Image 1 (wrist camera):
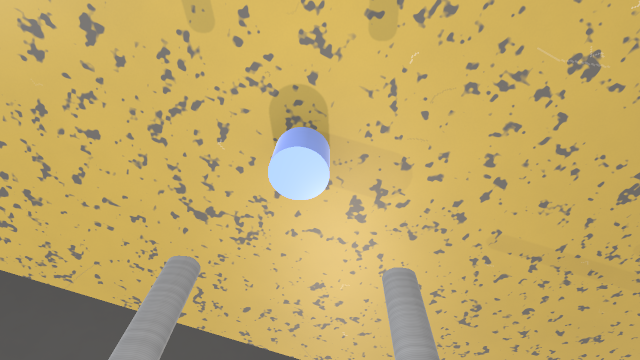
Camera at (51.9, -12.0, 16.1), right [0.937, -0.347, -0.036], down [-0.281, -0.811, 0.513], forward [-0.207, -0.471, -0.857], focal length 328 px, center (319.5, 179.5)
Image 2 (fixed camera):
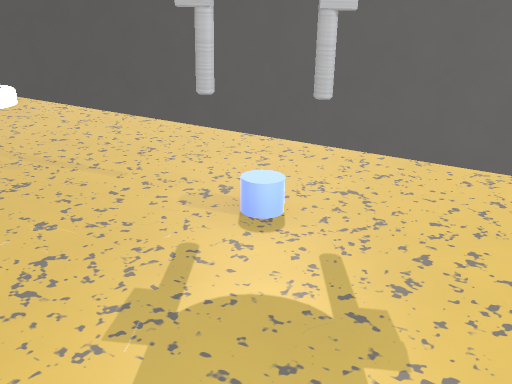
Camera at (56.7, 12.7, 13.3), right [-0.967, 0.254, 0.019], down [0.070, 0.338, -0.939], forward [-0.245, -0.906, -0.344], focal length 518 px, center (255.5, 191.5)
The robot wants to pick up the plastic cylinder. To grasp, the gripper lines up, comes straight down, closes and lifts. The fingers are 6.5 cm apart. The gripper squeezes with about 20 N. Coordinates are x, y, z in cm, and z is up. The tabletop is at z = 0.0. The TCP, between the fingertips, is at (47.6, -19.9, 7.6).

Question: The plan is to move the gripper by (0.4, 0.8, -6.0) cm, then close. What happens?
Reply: It's held firmly, and lifts cleanly.
